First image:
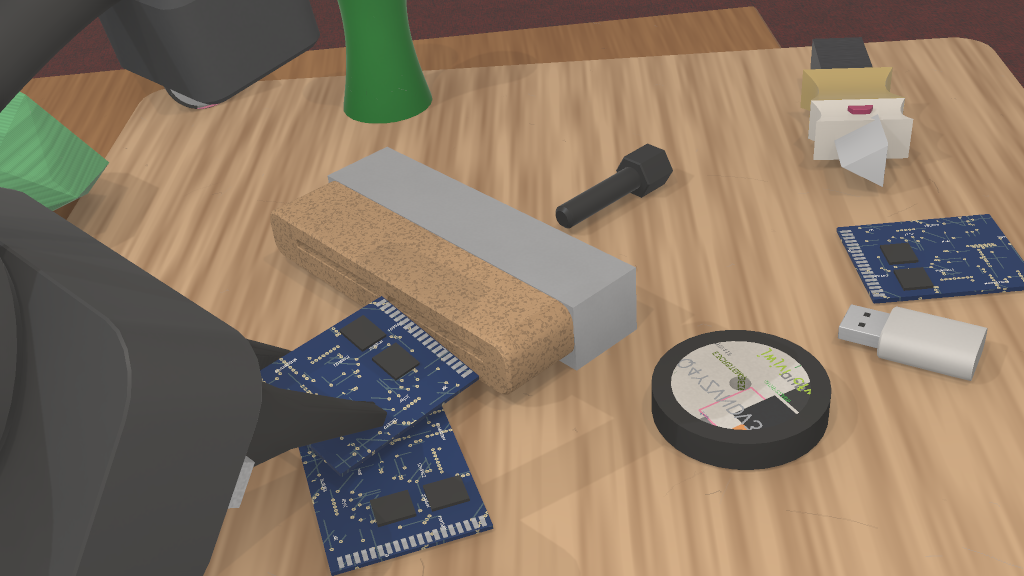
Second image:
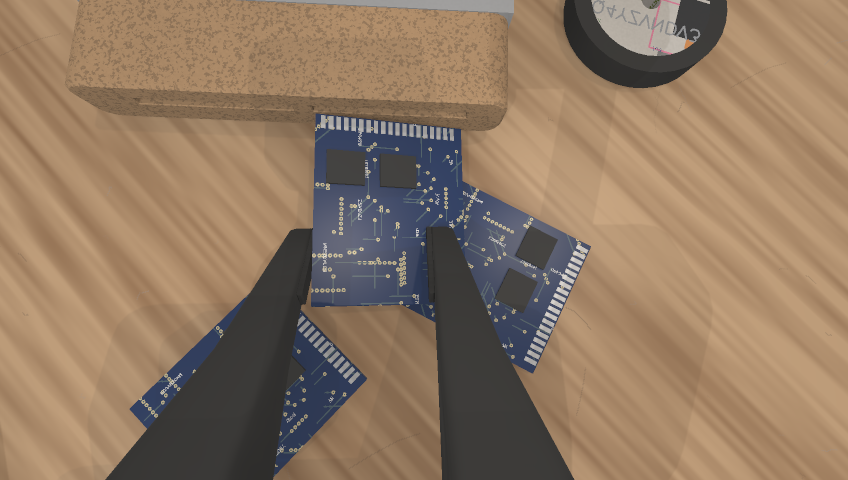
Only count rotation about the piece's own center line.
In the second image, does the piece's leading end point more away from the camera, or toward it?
Away
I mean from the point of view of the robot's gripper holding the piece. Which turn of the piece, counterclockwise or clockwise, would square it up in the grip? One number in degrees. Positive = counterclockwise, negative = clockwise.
14
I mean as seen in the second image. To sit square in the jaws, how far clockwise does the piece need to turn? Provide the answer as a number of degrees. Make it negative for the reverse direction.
-14
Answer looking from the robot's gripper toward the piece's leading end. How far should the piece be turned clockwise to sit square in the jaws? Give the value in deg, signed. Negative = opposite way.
-14
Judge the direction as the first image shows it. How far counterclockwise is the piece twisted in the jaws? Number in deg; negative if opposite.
-14
